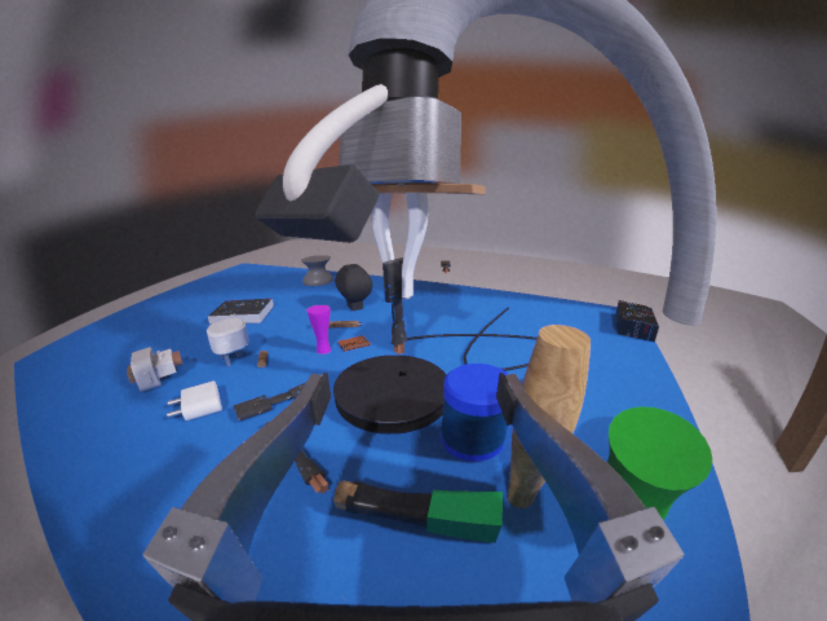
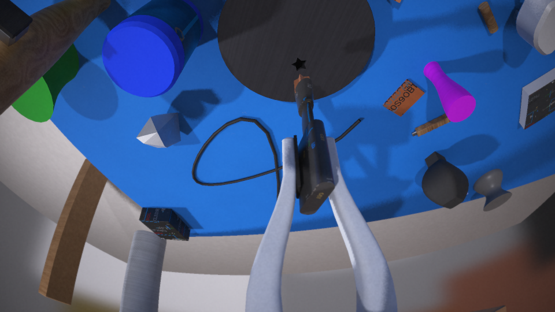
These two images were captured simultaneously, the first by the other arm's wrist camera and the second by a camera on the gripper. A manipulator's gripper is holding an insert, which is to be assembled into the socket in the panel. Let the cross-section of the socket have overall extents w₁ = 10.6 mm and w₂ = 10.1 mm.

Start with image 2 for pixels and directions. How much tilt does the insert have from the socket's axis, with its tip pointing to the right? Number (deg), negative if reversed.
0
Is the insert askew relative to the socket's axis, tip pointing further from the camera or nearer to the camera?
further
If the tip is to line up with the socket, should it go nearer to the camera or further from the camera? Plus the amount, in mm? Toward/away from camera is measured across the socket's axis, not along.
3 mm further
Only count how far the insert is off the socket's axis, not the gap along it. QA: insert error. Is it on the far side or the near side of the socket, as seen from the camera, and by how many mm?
Near side, 3 mm
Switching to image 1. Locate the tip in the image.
[400, 351]
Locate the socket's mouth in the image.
[402, 373]
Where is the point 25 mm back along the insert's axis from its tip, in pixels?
[398, 325]
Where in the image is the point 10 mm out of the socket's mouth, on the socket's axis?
[401, 364]
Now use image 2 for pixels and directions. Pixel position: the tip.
[302, 80]
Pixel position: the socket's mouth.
[299, 64]
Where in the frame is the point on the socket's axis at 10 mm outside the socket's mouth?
[300, 72]
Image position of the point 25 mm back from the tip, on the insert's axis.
[305, 104]
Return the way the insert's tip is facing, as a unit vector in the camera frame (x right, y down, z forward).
[0.02, -0.73, 0.69]
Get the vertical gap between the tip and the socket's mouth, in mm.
23
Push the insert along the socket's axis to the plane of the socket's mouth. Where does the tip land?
[299, 61]
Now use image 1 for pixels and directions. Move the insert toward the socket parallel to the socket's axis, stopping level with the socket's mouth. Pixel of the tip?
[400, 375]
